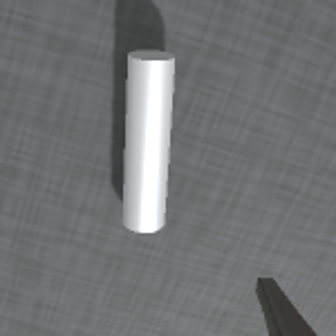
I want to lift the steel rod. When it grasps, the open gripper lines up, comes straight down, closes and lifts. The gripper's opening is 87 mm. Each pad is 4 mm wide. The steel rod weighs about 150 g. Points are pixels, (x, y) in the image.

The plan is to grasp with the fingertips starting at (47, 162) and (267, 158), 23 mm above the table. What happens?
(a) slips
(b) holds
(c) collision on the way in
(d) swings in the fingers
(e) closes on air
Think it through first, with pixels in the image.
Way in: clear.
Between the pads: nothing. They close 4 mm short of it.
Answer: e
